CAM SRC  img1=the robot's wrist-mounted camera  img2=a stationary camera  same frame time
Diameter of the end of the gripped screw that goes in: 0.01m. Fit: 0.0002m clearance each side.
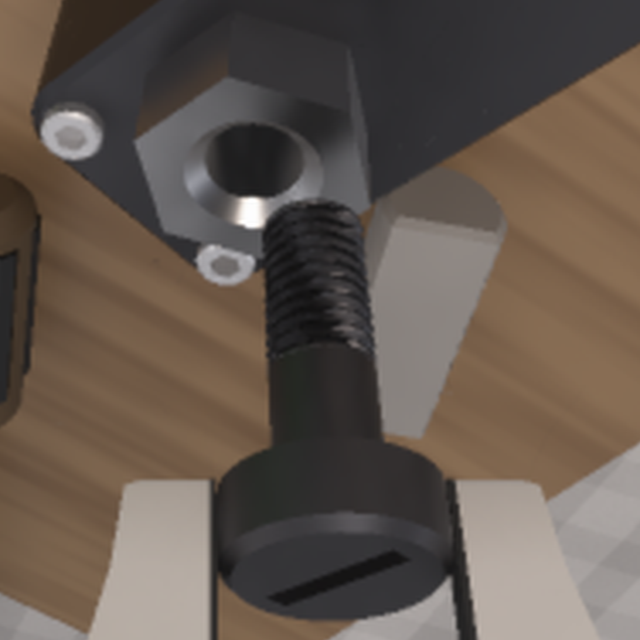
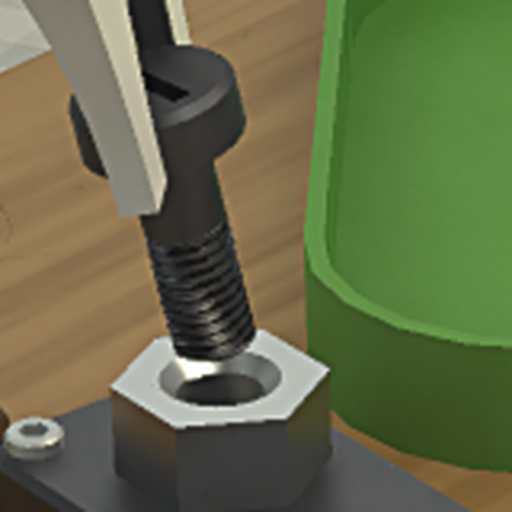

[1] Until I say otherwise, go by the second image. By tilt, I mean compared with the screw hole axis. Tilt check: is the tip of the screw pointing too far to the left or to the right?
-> right
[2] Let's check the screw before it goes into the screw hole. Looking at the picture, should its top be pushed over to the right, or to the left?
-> Right
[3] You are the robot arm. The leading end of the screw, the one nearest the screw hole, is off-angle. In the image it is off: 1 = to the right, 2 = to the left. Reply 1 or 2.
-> 1
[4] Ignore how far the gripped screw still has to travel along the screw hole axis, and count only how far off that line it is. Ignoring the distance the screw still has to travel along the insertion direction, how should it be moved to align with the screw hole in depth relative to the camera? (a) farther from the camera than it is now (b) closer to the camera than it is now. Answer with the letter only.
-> a
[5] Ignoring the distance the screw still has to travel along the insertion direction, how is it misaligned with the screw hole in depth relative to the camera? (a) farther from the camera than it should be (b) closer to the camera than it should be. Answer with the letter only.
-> b
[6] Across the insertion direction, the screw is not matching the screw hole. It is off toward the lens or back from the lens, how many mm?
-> Toward the lens, 6.0 mm.
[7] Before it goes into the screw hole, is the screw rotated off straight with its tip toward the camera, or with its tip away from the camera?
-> It's rotated with its tip away from the camera.
